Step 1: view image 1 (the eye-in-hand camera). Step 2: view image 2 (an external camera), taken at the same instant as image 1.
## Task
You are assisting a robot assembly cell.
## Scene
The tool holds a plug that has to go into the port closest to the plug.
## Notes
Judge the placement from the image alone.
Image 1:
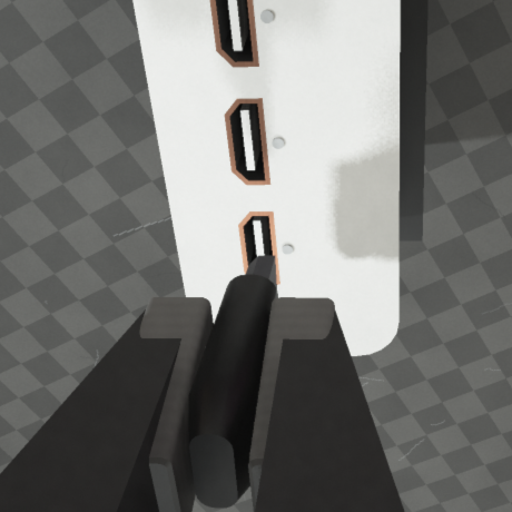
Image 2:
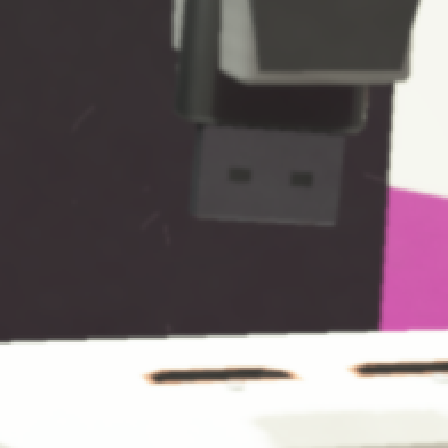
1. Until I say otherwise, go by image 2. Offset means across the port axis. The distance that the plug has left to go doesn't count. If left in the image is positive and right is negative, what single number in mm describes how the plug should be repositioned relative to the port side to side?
+3.3 mm

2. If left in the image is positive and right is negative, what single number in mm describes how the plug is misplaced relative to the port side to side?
-3.3 mm

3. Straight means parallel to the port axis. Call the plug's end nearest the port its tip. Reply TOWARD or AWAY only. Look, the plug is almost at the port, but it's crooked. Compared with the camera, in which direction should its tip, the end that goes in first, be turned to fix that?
AWAY

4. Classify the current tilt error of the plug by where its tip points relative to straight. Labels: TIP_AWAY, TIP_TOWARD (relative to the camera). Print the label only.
TIP_TOWARD

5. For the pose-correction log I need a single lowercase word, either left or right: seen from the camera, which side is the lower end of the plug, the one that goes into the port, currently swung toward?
left

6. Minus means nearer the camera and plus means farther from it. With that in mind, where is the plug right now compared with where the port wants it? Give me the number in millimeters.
-2.0 mm
